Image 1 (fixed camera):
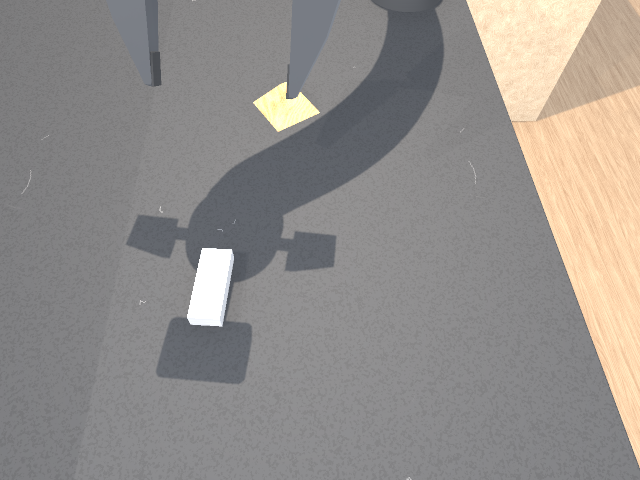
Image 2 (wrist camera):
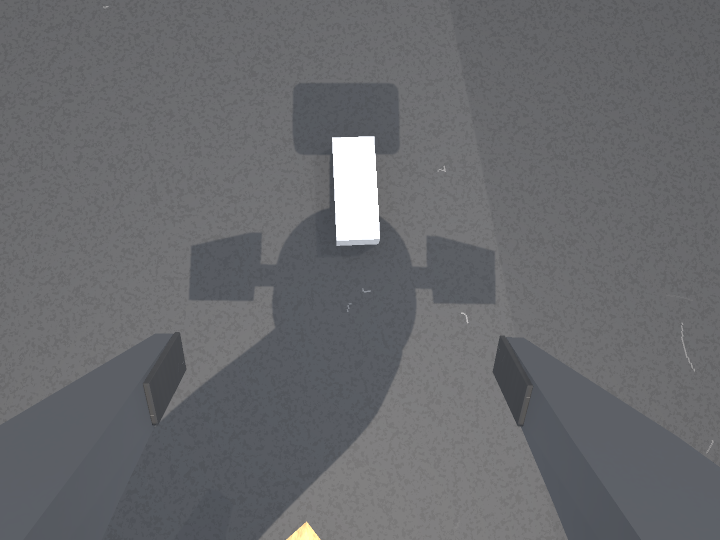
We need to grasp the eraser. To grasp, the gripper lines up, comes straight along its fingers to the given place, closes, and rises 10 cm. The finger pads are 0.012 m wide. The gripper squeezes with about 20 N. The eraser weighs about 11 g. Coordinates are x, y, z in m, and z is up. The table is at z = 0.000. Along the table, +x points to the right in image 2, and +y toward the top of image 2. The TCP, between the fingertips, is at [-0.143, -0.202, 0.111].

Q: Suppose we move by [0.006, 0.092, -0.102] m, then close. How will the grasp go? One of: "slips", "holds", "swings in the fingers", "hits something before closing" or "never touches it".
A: holds

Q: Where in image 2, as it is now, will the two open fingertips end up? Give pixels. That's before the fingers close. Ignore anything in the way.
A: [277, 165] and [431, 169]

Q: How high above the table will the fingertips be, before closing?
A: 0.009 m

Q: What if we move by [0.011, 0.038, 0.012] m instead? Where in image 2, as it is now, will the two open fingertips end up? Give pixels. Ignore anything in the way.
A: [221, 192] and [549, 199]

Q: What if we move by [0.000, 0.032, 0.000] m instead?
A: [191, 227] and [489, 233]

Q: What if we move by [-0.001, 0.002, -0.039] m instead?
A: [221, 342] and [454, 344]

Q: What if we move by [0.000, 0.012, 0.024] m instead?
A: [146, 292] and [531, 298]
